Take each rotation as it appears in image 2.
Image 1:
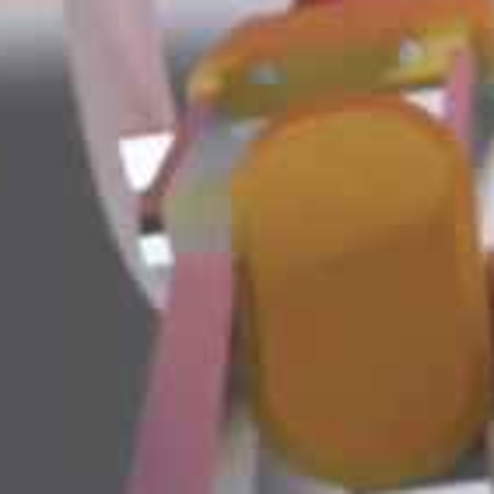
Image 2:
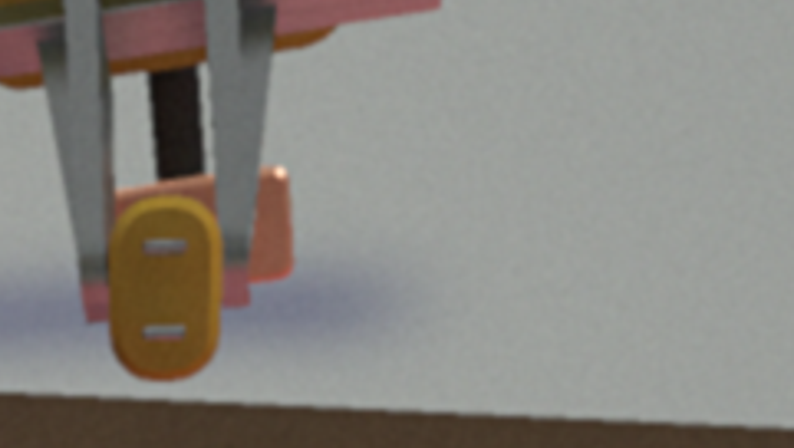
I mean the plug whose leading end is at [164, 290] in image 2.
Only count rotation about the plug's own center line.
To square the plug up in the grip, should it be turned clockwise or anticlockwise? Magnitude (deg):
anticlockwise, 4°

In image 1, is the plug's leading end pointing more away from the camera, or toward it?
away
